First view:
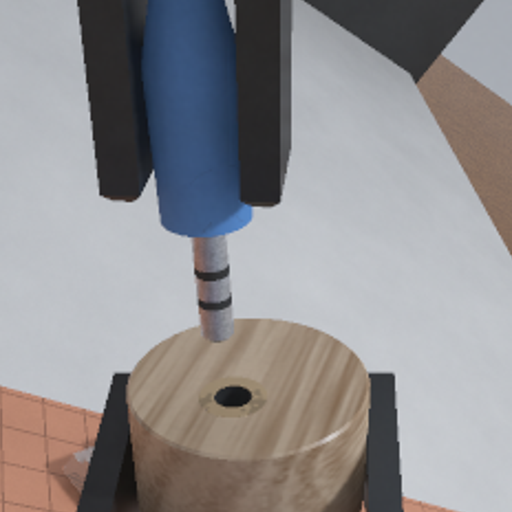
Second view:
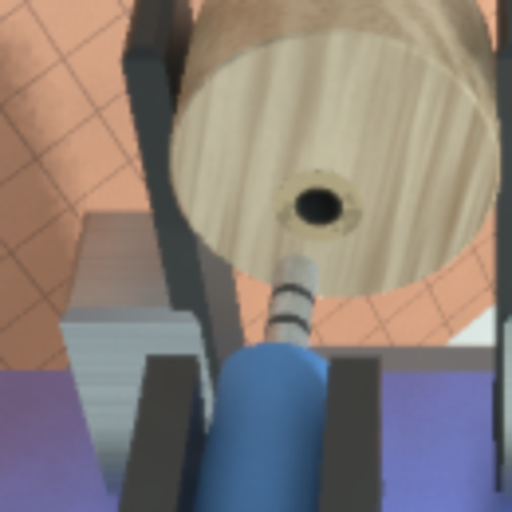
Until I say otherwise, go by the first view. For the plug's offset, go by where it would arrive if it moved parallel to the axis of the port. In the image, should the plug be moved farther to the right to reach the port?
Yes

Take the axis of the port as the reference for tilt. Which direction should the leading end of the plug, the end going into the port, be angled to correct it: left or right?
left

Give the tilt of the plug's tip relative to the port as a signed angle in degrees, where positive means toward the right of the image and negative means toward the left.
+2°

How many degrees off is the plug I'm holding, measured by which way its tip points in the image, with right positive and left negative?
2°
